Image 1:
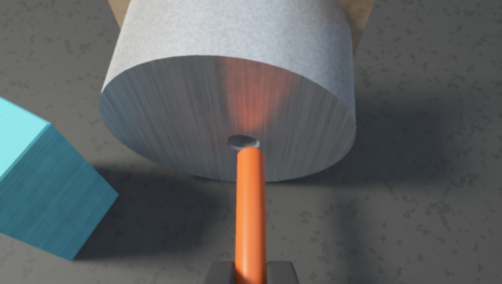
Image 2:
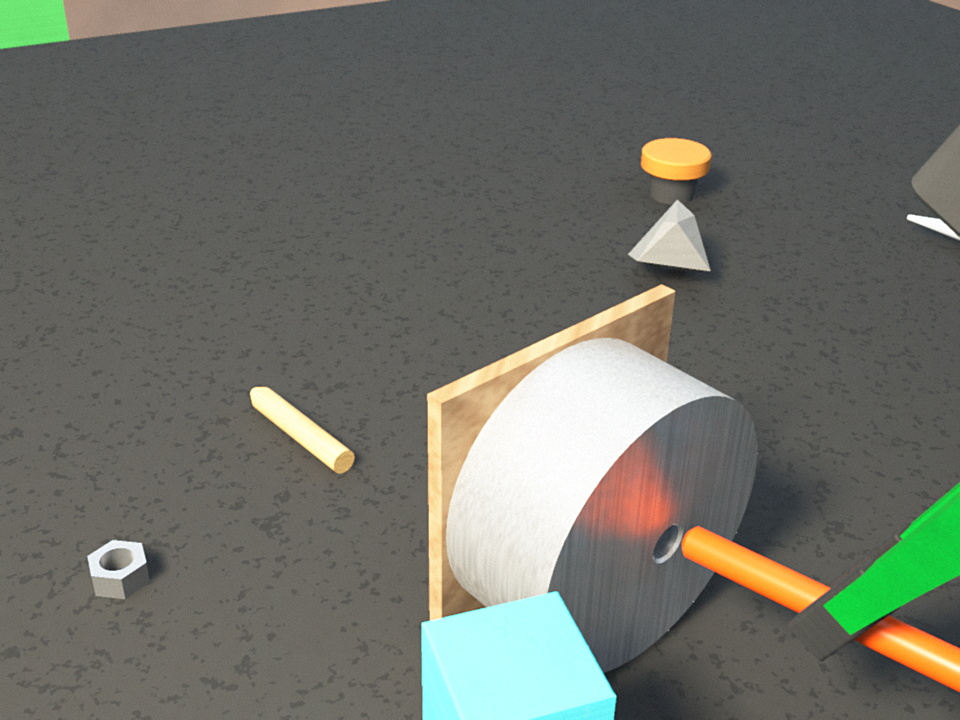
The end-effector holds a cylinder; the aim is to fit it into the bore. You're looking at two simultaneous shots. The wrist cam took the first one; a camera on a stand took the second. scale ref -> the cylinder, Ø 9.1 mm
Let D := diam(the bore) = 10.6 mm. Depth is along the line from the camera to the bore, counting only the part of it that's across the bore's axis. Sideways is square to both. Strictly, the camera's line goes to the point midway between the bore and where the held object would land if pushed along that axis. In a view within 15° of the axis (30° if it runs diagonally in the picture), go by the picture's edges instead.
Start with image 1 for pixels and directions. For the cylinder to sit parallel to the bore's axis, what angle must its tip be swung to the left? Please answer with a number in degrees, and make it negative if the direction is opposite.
-5
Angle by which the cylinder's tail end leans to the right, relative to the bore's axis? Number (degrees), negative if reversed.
5
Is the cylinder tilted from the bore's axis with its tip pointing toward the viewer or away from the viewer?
away
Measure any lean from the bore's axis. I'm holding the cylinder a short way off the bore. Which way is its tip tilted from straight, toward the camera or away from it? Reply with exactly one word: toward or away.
away
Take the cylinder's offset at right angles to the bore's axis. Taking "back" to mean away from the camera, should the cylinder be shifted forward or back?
back
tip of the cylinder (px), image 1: (251, 151)
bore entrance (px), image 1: (242, 143)
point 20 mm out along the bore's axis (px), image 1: (236, 197)
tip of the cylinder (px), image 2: (688, 540)
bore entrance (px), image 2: (668, 543)
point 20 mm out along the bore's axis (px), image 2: (726, 582)
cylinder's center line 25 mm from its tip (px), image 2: (769, 579)
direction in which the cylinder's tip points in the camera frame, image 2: [-0.73, -0.30, 0.62]
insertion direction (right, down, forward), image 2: [-0.67, -0.41, 0.62]
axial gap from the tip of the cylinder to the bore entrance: 3.9 mm
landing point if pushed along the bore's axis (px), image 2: (677, 532)
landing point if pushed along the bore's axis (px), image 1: (251, 141)
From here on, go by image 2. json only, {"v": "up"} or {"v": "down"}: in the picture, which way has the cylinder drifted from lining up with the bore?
{"v": "up"}
